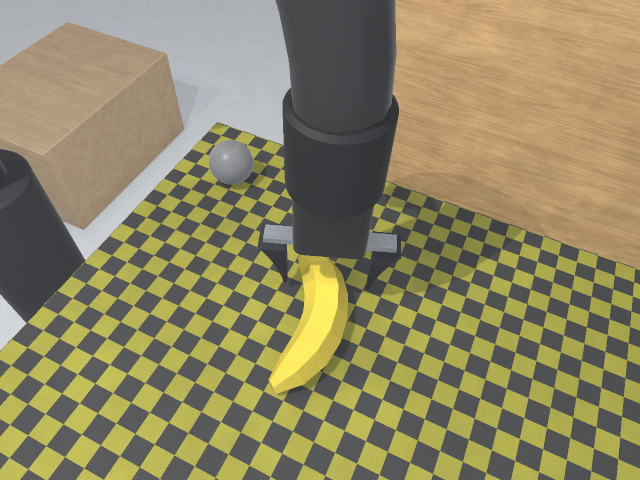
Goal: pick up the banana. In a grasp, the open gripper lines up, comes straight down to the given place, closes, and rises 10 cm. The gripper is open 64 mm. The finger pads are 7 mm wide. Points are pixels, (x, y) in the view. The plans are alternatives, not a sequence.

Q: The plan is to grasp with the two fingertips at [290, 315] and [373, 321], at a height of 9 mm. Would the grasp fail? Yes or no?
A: No

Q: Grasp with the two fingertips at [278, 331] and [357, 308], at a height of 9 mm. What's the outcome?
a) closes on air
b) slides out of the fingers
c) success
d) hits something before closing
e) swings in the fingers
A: c

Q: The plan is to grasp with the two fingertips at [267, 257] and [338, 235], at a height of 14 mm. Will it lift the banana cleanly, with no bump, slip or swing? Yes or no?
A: No

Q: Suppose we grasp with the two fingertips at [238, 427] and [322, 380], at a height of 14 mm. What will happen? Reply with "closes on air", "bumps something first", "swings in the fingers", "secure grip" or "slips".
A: closes on air

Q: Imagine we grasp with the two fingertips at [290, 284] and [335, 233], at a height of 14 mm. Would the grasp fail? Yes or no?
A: Yes

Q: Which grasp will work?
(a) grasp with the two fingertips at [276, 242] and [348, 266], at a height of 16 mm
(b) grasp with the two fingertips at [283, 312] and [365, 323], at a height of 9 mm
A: (b)
